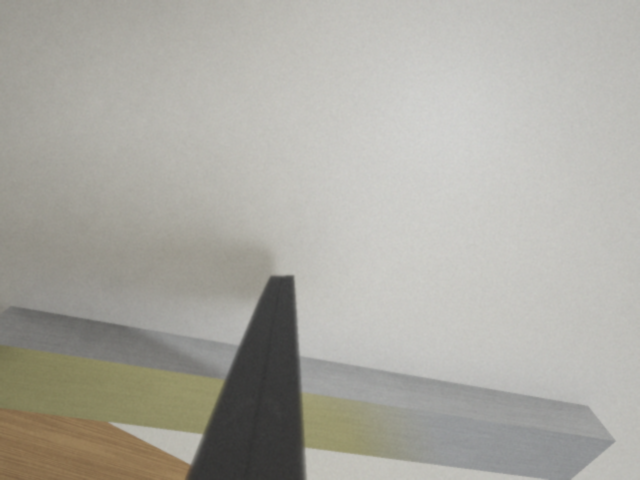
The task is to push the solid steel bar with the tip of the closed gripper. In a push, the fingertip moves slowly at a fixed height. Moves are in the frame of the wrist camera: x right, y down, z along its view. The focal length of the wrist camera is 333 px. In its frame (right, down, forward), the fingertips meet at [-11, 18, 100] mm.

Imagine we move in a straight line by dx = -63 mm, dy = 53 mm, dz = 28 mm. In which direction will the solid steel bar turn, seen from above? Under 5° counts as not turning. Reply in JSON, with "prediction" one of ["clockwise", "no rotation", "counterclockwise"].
{"prediction": "counterclockwise"}

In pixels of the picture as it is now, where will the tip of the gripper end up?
[126, 426]

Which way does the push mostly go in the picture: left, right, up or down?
left

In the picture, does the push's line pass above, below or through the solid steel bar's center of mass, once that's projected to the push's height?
Above it

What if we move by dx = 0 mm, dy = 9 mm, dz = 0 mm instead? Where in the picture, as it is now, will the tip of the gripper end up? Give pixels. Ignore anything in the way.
[284, 329]
